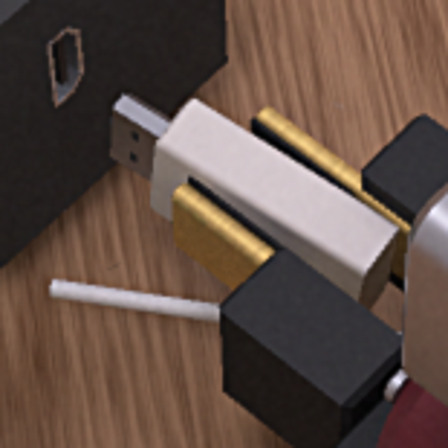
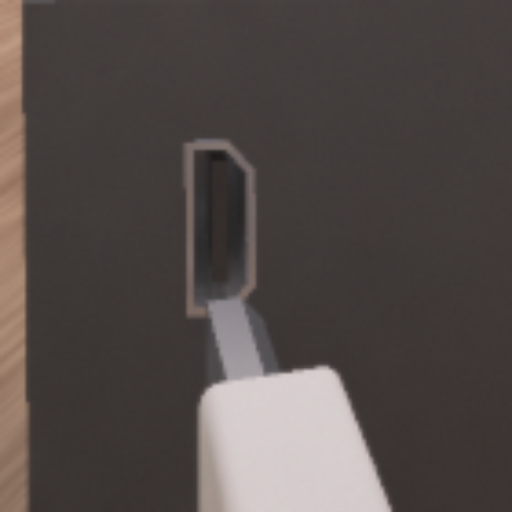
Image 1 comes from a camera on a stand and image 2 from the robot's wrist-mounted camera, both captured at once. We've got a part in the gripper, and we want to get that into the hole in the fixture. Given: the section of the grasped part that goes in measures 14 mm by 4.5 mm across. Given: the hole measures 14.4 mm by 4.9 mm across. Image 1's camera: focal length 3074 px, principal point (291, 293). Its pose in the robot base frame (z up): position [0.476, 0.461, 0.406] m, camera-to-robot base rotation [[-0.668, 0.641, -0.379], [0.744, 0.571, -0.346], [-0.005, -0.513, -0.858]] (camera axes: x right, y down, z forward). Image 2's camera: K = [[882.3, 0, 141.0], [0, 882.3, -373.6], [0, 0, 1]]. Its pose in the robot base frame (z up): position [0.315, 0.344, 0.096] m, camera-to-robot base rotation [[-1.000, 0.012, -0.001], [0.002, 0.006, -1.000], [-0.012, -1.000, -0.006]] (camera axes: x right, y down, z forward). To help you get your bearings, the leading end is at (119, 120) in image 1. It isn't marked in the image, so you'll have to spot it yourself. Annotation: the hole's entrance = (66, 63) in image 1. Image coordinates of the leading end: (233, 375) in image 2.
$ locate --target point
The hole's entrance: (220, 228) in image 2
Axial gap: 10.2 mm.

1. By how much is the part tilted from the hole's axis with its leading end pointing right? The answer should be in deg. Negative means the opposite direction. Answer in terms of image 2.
-8

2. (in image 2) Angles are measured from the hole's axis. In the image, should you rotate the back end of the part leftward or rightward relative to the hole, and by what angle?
Leftward, 8°

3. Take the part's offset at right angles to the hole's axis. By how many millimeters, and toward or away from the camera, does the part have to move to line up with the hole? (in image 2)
4.6 mm toward the camera.

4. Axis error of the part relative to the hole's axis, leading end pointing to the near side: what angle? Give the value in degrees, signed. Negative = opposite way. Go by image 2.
+7

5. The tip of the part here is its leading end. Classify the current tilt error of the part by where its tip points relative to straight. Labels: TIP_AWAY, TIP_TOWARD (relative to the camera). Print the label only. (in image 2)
TIP_TOWARD
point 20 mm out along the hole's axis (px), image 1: (167, 140)
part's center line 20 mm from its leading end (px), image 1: (233, 192)
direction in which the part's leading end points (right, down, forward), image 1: [-0.83, -0.52, 0.19]
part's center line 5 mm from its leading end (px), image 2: (250, 440)
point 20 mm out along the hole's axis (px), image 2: (247, 430)
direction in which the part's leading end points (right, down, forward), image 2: [-0.15, -0.11, 0.98]
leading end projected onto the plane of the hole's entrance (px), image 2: (221, 279)
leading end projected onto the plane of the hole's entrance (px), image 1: (68, 82)

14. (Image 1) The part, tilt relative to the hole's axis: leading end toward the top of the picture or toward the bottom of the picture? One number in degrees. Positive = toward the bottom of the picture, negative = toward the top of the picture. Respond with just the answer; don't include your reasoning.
+5

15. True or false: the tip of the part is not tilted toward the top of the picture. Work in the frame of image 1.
True
